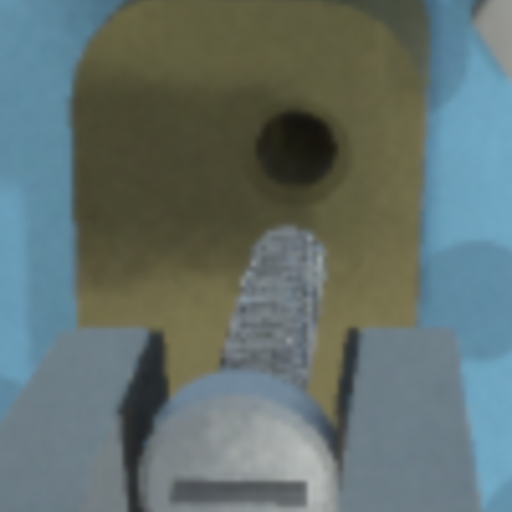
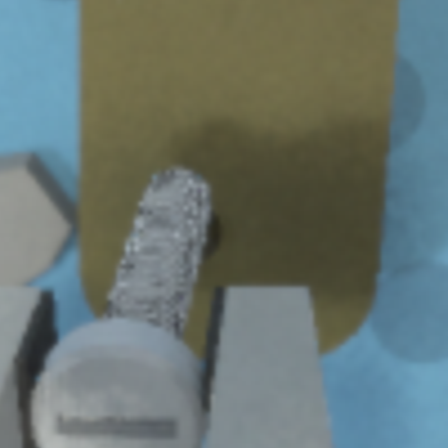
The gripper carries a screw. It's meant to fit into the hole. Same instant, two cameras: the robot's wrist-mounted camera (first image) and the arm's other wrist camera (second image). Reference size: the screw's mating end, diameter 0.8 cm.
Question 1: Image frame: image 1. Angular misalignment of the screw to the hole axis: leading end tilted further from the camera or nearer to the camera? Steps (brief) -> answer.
If it were straight, the screw would be seen about 21° from end-on
It's seen about 19° from end-on
Its tail end leans 21 - 19 = 2° nearer to the camera, so its leading end points further from the camera
Answer: further

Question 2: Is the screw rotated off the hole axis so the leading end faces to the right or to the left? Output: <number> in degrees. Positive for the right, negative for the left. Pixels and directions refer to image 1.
0

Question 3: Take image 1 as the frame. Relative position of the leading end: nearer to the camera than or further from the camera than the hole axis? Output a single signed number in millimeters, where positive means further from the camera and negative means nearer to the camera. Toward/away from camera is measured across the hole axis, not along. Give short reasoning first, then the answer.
Image 1: leading end at (288, 262), hole at (295, 153)
Image 2: leading end at (177, 198), hole at (186, 237)
Let g be the gap along the axis, d the offset away from image 1's camera, and s the offset to the right in image 1
s ≈ 2.5 mm
In image 1 it looks 10.9 mm out along the axis: 0.31 g + 0.95 d - 0.02 s = 10.9
In image 2 it looks -4.2 mm out along the axis: 0.37 g - 0.93 d - 0.06 s = -4.2
Solving: g = 9.9 mm, d = 8.3 mm
Answer: 8.3
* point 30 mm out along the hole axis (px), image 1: (265, 251)
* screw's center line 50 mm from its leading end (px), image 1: (240, 475)
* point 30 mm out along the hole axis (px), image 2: (164, 338)
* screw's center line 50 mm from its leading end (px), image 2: (120, 410)
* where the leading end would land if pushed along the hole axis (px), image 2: (184, 171)
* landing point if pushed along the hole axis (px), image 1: (297, 230)
